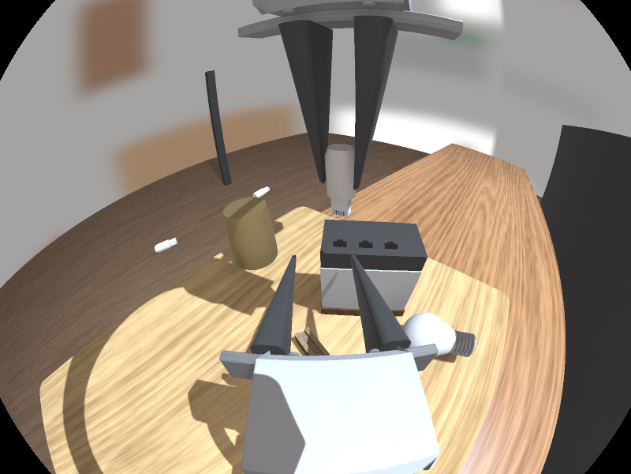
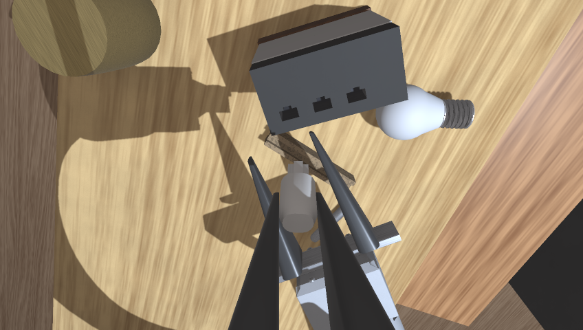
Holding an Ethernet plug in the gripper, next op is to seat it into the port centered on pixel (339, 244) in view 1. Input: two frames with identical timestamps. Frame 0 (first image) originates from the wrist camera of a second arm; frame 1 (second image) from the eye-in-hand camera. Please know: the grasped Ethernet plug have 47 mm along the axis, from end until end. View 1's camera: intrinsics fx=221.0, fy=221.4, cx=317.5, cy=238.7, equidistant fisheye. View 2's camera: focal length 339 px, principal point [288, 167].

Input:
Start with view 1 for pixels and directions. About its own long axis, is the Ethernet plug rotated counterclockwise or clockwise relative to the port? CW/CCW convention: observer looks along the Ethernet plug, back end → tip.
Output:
clockwise
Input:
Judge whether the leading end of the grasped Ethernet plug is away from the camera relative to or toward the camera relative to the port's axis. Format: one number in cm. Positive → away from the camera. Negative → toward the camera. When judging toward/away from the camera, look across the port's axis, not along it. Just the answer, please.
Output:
-1.7
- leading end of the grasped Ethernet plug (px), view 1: [341, 212]
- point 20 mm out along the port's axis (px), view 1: [340, 225]
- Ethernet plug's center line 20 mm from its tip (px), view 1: [341, 187]
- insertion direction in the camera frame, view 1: [0.04, 0.74, 0.67]
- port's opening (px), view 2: [289, 114]
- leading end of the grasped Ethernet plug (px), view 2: [298, 168]
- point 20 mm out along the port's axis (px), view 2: [289, 126]
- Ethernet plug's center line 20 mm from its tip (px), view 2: [298, 189]
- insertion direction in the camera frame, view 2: [0.00, -0.50, 0.86]
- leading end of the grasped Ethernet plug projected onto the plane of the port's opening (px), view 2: [296, 136]
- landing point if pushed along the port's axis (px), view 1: [339, 258]
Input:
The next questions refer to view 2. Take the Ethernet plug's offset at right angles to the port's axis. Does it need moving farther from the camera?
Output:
No.
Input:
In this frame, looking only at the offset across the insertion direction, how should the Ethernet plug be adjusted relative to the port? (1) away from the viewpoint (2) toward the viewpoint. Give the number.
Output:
2
